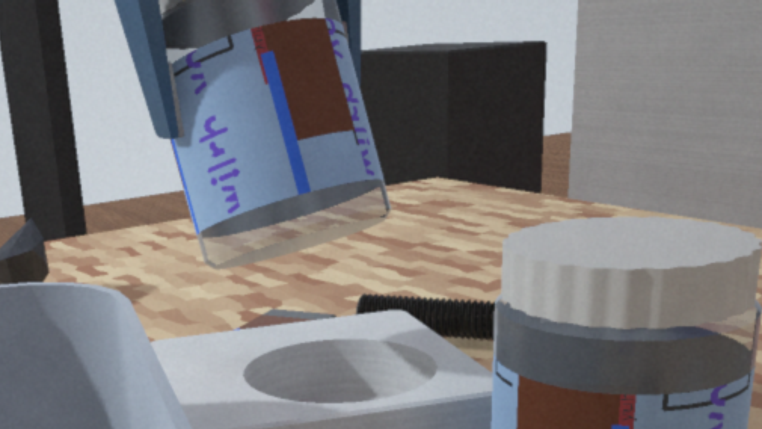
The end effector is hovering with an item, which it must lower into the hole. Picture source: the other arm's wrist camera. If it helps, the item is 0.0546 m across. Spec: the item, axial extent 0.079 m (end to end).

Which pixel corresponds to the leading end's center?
(299, 244)
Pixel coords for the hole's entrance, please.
(339, 368)
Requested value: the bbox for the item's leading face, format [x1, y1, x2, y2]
[213, 217, 385, 269]
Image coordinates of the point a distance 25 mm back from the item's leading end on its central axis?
(275, 158)
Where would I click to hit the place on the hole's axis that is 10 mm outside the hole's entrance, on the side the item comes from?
(337, 335)
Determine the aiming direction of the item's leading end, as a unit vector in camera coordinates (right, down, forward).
[0.27, 0.96, 0.06]
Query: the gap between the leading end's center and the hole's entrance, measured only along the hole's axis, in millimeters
35.6 mm
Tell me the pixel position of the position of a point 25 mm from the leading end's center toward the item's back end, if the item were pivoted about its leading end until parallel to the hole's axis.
(294, 154)
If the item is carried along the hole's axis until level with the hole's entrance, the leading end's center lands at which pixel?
(304, 363)
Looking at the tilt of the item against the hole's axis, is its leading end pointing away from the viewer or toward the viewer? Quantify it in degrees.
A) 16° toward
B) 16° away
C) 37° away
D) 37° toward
A
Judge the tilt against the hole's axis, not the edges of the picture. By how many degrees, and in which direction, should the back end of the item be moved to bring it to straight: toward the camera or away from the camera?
16°, toward the camera
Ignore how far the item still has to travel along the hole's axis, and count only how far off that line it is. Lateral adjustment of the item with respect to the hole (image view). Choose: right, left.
Right
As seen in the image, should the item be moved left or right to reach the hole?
Right
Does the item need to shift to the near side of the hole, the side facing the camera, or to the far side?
near
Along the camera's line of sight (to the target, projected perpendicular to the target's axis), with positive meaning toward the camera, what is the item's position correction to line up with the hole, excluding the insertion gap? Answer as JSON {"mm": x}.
{"mm": 5.9}
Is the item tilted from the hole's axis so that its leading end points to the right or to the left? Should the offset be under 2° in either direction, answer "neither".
right
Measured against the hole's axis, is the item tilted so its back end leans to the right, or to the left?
left
